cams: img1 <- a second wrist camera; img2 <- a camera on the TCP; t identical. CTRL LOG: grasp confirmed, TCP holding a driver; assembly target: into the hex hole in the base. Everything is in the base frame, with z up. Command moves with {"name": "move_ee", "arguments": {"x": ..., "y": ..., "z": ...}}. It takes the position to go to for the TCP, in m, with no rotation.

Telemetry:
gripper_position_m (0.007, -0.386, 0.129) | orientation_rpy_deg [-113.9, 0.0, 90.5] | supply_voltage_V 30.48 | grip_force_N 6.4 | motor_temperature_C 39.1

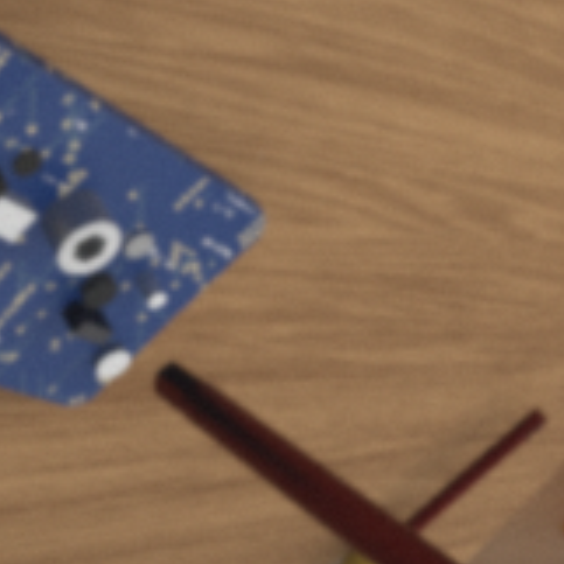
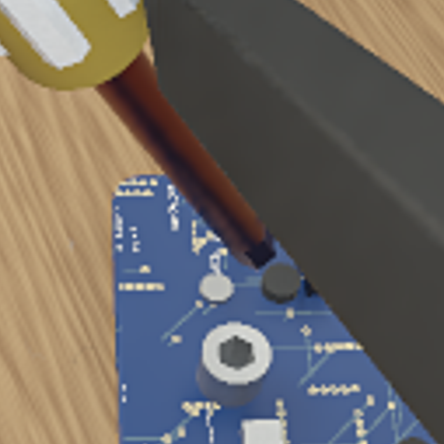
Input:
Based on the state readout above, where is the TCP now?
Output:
(0.007, -0.386, 0.129)
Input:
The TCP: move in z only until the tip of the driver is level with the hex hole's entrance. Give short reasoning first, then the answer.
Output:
Now at (0.007, -0.386, 0.129)
Move by (0.000, 0.000, -0.032)
x: 0.007 + 0.000 = 0.007
y: -0.386 + 0.000 = -0.386
z: 0.129 - 0.032 = 0.097
Answer: {"name": "move_ee", "arguments": {"x": 0.007, "y": -0.386, "z": 0.097}}
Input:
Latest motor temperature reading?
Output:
39.1 C
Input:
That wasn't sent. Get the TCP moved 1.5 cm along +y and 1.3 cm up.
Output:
{"name": "move_ee", "arguments": {"x": 0.007, "y": -0.371, "z": 0.142}}
